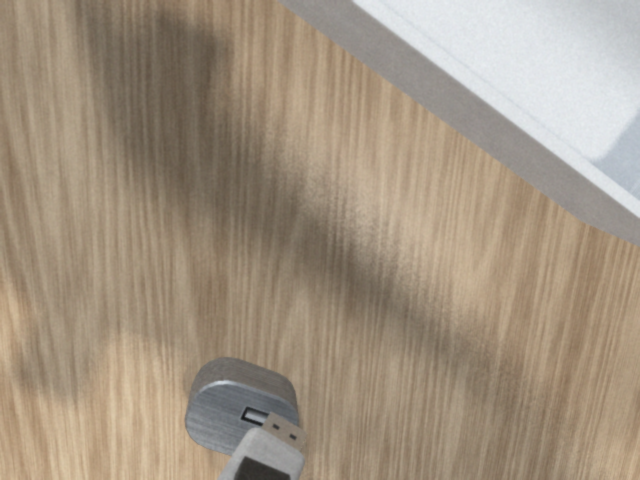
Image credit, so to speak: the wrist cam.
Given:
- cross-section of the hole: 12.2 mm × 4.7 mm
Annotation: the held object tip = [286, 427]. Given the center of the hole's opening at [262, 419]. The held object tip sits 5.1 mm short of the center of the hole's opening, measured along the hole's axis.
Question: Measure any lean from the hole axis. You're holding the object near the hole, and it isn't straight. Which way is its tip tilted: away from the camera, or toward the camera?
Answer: away

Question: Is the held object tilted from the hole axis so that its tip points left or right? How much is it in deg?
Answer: right, 17.7°

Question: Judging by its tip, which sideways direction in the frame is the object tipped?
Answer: Right

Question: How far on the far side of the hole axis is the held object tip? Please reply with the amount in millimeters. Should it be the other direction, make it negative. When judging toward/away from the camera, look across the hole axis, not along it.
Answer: -0.1
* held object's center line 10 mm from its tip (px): [276, 446]
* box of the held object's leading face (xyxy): [264, 410, 308, 445]
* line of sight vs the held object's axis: 32.3°
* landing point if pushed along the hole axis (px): [285, 416]
